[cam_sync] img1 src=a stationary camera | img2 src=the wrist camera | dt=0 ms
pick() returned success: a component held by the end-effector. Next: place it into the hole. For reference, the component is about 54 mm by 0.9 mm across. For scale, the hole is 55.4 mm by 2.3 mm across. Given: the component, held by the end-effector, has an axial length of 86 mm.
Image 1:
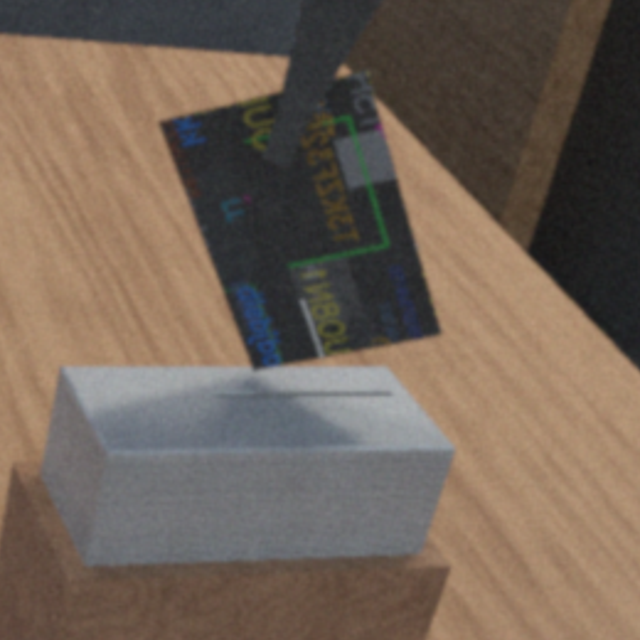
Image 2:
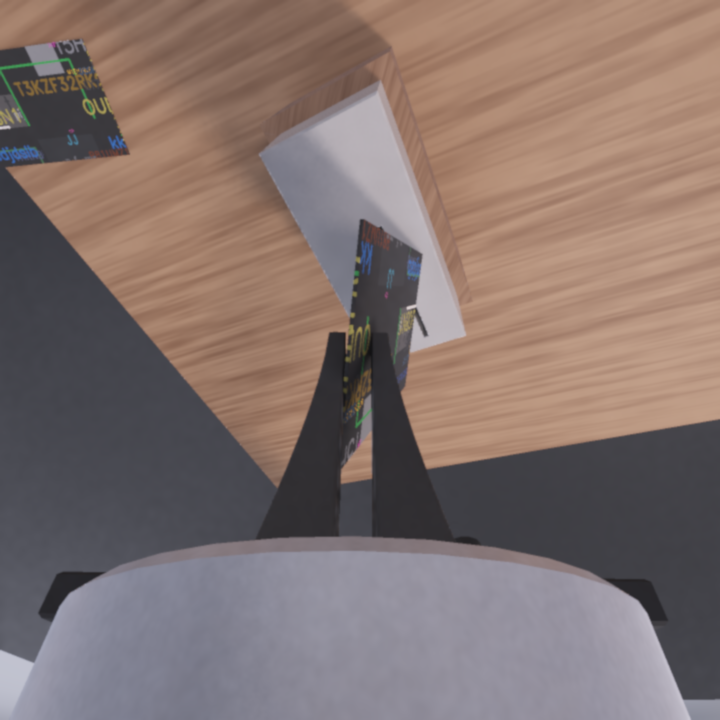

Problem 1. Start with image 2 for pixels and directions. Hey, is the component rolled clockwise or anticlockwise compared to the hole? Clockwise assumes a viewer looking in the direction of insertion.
clockwise

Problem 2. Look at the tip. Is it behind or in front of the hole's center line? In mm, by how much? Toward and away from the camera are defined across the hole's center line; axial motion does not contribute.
behind, 9 mm

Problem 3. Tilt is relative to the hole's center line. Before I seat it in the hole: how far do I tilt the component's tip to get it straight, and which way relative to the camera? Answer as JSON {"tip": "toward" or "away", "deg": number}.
{"tip": "toward", "deg": 30}

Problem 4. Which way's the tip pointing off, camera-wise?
Away from the camera.

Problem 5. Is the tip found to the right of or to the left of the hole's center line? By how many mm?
right, 3 mm

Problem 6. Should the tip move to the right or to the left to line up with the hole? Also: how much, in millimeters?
left, 3 mm

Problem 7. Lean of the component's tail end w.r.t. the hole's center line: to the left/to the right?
left

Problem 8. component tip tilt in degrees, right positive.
10
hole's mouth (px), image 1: (304, 394)
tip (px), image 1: (346, 353)
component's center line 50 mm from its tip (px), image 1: (298, 211)
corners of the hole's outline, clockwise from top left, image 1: (213, 392), (389, 391), (392, 396), (216, 396)
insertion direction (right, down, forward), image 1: [-0.15, 0.83, 0.54]
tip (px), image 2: (412, 322)
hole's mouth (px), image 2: (404, 286)
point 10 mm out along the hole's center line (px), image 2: (405, 299)
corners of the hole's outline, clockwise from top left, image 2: (376, 228), (381, 226), (428, 335), (423, 337)
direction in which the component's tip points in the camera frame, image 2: [0.28, -0.17, 0.95]
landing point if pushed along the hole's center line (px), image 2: (411, 304)
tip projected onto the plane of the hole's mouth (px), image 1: (334, 394)

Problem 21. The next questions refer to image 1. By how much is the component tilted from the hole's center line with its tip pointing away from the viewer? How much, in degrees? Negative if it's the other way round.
17

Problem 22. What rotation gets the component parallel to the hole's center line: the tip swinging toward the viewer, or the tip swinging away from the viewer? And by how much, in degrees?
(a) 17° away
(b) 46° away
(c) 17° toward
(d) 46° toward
c

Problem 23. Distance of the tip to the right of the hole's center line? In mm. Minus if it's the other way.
8

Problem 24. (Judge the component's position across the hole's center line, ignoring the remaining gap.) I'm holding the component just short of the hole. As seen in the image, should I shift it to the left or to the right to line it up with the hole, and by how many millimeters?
To the left, 8 mm
